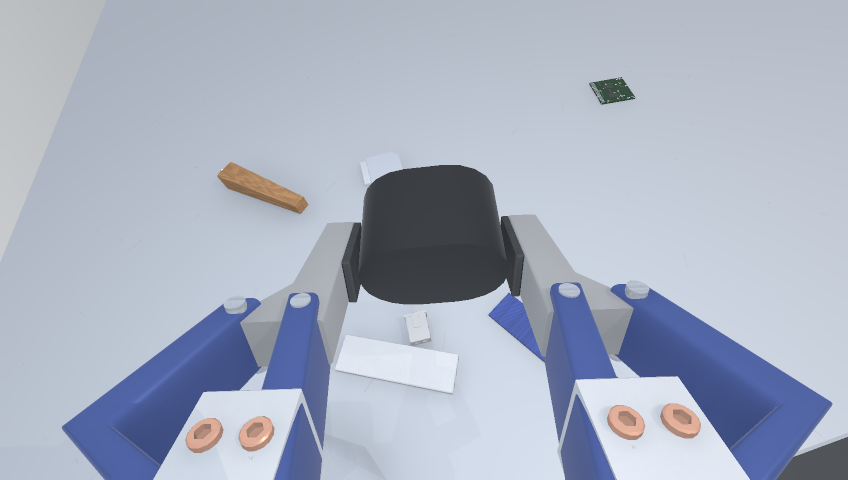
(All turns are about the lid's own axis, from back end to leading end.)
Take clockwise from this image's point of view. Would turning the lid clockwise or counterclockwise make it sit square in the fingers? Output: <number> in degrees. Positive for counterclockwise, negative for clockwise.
-4
